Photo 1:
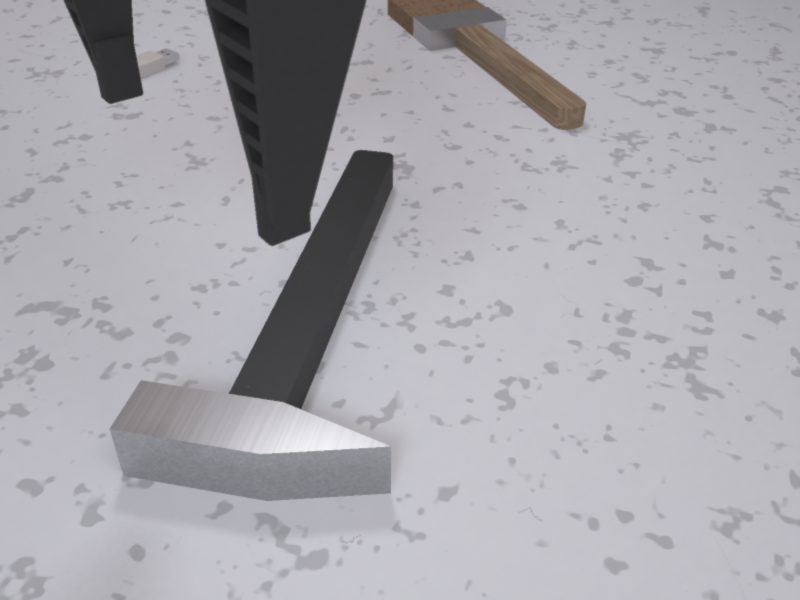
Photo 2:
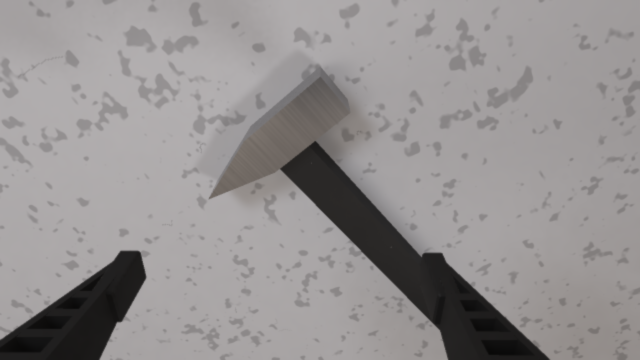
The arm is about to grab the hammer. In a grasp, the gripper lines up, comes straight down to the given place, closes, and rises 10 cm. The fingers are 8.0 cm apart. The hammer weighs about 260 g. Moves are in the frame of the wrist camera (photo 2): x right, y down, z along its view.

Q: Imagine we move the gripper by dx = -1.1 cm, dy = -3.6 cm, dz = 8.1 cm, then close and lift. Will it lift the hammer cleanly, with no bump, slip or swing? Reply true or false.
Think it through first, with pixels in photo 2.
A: Open fingertips: [192, 156] and [355, 158]
Their height above the table: 1.7 cm
Way in: clear.
The fingers overlap it by 0.4 cm from their tips.
Width at the pads: 3.4 cm
Once gripped, the pads press on it about 10° from head-on.
Weight: about 260 g
Center of mass: [297, 149], 1.7 cm horizontally from the middle of where it's gripped
The pads can hold that.
Answer: true

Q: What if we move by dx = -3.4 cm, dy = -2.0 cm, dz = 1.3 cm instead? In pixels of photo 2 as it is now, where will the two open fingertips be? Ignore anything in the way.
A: [57, 193] and [305, 195]

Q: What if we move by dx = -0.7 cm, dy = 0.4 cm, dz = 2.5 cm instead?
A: [154, 259] and [382, 261]

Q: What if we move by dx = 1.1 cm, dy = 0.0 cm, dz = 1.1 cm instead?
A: [194, 257] and [446, 258]

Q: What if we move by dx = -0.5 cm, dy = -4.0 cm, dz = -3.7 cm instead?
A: [41, 101] and [441, 105]

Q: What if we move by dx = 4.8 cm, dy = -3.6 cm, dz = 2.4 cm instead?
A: [311, 145] and [539, 147]

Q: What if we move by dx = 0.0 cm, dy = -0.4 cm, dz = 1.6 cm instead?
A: [165, 243] and [407, 244]

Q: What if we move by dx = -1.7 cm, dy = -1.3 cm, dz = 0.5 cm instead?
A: [96, 216] and [360, 218]
